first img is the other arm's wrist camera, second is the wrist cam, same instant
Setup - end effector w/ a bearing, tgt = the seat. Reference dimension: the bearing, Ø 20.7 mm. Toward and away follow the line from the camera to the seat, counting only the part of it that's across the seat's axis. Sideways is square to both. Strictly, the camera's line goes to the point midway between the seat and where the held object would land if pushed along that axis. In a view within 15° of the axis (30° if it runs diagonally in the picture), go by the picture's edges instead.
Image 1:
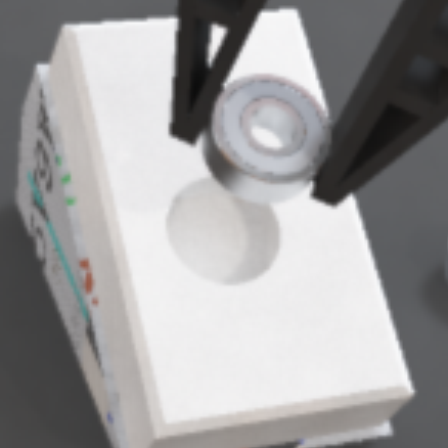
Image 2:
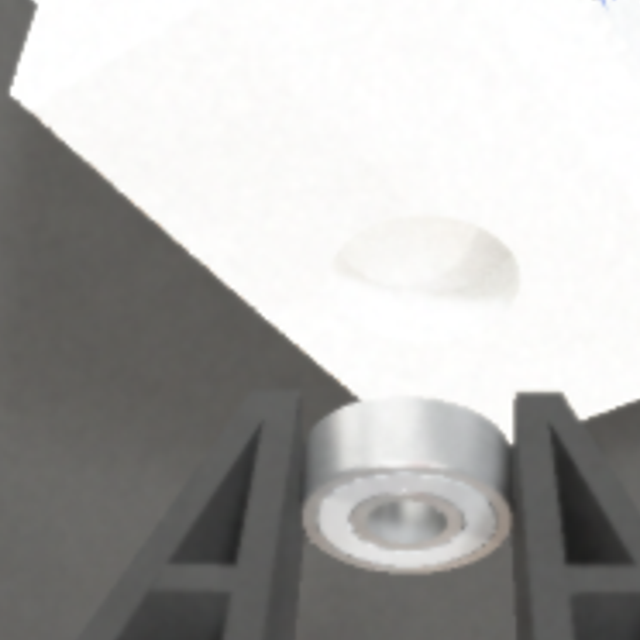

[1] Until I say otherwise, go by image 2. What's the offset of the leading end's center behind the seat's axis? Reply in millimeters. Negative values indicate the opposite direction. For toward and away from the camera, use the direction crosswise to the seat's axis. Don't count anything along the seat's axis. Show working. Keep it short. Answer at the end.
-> Image 2: leading end at (407, 457), seat at (425, 281)
Image 1: leading end at (260, 148), seat at (224, 229)
Let g be the gap along the axis, d the offset away from image 2's camera, and s the offset to the right in image 2
s ≈ -1.6 mm
In image 2 it looks 17.5 mm out along the axis: 0.76 g + 0.65 d = 17.5
In image 1 it looks 14.7 mm out along the axis: 0.49 g - 0.86 d + 0.13 s = 14.7
Solving: g = 25.5 mm, d = -2.8 mm
=> -2.8

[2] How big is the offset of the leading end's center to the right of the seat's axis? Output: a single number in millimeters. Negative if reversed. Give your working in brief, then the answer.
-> Leading end at (407, 457), seat at (425, 281)
Gap along the axis ≈ 25.4 mm
Pushed straight in, it lands at (410, 265)
Its miss has a component of 14.6 px to the left
Scale that way ≈ 8.99 px/mm
Offset = 14.6 / 8.99 = 1.6 mm
=> -1.6
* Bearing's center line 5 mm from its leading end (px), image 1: (268, 134)
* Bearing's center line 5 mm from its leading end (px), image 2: (407, 499)
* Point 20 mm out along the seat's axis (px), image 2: (424, 427)
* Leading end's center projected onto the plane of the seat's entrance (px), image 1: (220, 213)
